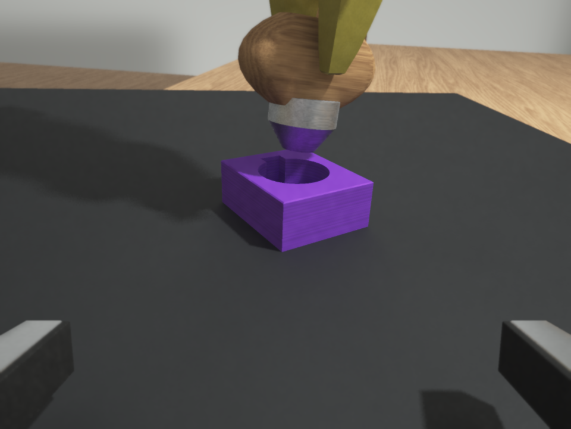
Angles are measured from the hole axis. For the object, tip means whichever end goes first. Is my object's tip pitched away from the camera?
No.
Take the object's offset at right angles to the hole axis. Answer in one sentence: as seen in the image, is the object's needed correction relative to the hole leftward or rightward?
Its needed correction is leftward.
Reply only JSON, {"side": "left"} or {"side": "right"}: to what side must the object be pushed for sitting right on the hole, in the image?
{"side": "left"}
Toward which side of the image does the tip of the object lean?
Left
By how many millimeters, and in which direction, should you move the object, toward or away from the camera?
1.8 mm away from the camera
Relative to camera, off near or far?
Near
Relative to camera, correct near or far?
Far
